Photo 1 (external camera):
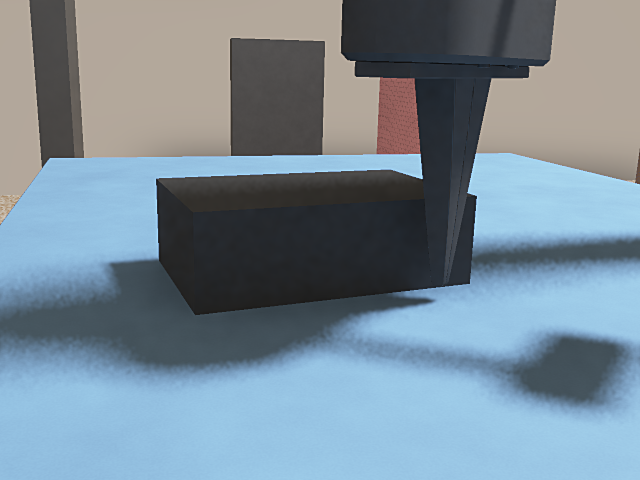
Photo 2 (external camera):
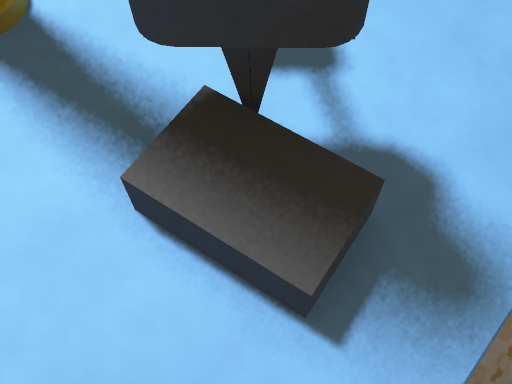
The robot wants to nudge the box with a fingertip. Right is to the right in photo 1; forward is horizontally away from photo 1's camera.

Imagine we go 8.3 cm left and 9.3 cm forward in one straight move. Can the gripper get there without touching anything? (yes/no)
no
